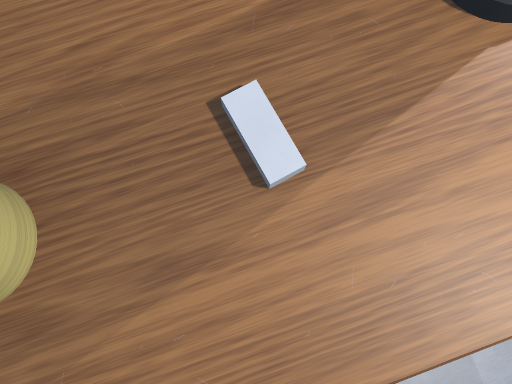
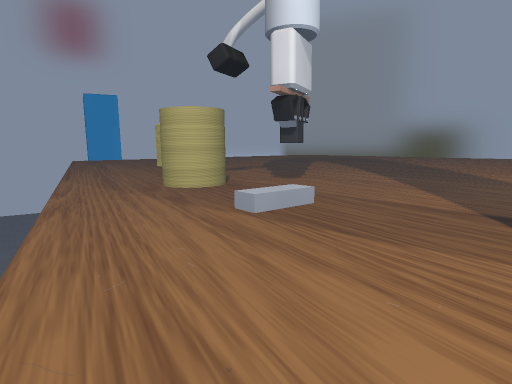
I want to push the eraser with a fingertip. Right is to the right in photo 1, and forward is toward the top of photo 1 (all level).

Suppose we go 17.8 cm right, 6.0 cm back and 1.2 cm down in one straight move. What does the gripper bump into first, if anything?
Nothing
